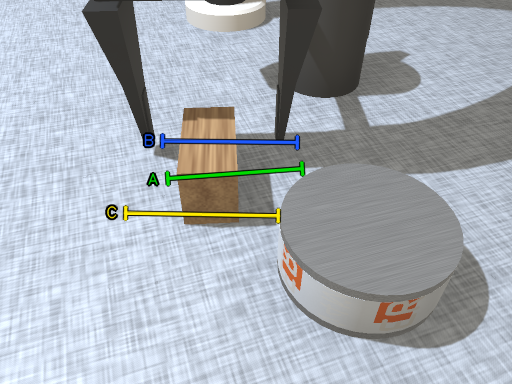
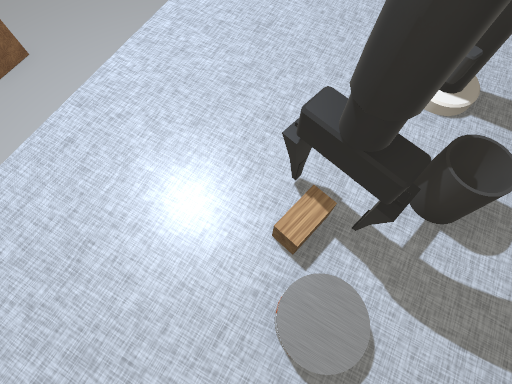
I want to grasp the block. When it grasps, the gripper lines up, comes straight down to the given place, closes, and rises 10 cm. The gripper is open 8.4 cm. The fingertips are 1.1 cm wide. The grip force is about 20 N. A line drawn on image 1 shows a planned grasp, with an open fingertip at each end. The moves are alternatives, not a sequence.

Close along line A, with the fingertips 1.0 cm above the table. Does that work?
Yes

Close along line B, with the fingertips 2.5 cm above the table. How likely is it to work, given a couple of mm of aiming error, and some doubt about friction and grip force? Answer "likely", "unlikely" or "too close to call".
likely

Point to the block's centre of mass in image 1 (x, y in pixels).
[210, 162]
